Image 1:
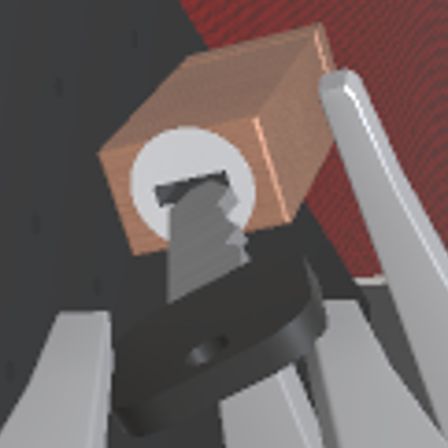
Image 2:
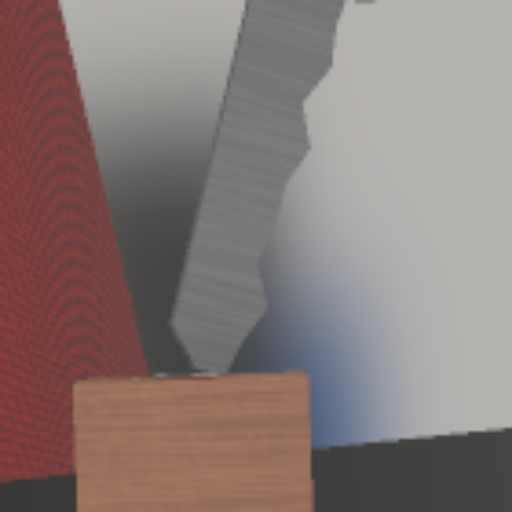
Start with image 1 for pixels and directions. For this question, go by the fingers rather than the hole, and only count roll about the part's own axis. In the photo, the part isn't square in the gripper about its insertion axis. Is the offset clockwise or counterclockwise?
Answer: Counterclockwise
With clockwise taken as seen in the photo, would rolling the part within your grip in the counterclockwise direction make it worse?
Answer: Yes
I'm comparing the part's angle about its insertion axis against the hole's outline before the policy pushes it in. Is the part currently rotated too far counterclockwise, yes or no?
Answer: Yes.
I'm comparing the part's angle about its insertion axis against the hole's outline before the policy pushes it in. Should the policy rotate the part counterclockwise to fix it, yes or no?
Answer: No.
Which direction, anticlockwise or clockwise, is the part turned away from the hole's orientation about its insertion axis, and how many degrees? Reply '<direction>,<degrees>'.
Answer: anticlockwise,11
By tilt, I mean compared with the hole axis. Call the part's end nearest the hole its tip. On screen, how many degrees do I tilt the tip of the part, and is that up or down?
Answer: 4°, up
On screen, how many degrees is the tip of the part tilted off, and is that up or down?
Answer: 4°, down
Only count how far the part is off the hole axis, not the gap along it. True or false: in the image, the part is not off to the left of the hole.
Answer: True
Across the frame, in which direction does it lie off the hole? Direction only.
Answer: right
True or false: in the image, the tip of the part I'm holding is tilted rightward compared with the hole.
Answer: False
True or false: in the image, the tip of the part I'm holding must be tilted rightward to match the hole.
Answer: True
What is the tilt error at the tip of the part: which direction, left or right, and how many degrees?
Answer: Left, 15°
